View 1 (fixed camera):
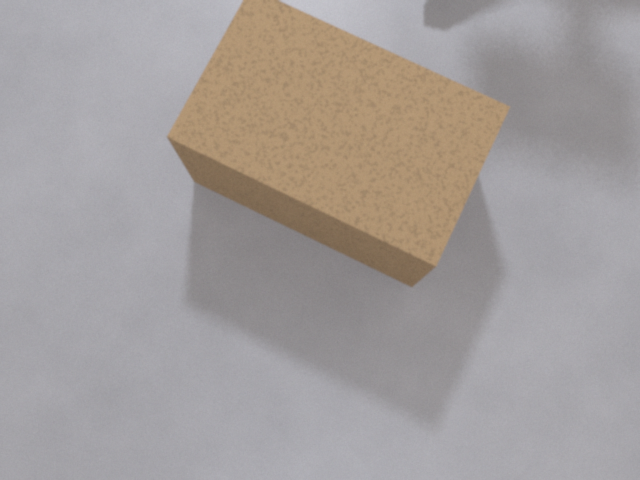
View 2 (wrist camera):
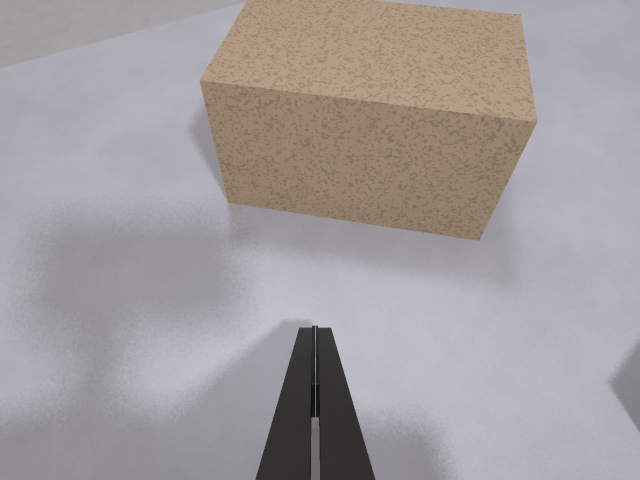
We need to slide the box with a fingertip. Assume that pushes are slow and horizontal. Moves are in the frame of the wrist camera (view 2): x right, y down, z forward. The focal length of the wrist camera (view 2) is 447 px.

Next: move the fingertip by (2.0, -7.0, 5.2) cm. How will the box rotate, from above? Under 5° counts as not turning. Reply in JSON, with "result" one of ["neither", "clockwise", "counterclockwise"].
{"result": "neither"}
